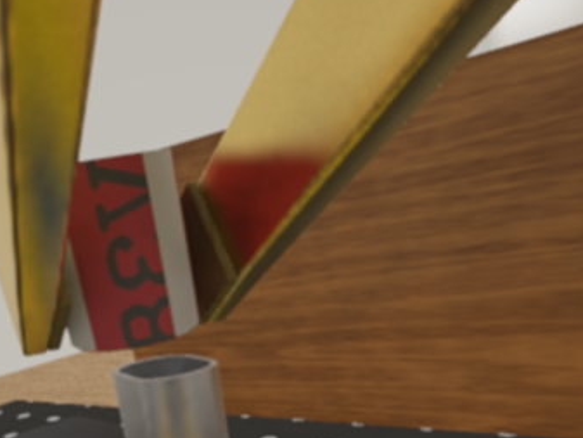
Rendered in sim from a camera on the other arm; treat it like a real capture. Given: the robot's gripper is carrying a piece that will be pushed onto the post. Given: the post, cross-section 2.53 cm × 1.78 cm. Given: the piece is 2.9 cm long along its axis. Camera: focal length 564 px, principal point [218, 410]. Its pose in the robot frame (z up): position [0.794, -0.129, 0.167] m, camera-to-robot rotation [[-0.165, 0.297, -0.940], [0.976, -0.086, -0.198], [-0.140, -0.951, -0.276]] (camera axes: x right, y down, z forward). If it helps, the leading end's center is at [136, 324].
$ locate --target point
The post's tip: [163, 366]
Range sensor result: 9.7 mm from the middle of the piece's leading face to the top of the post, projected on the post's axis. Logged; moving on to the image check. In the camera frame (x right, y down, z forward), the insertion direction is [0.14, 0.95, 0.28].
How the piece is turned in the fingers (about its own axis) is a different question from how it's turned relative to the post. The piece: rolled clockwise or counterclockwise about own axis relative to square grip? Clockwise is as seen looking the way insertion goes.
Clockwise
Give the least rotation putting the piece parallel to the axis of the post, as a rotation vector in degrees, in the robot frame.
[1, -8, 0]
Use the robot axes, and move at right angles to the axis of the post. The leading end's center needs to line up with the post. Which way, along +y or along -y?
+y
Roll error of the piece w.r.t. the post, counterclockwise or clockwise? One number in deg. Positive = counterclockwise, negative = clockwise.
-27
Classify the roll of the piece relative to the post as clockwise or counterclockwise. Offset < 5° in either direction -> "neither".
Clockwise
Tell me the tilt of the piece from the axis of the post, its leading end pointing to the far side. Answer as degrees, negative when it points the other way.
+8
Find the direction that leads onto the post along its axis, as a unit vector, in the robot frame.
[0.00, 0.00, -1.00]
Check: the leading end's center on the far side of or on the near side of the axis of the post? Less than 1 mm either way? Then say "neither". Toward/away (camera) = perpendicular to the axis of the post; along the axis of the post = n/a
Near side
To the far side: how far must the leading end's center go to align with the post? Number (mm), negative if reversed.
+4.7
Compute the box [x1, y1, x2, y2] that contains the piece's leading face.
[71, 302, 199, 352]
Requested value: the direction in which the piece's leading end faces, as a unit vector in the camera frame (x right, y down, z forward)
[0.14, 0.90, 0.41]
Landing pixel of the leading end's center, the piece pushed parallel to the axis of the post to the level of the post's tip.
[145, 374]
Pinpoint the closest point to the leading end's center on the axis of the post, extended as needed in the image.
[155, 319]
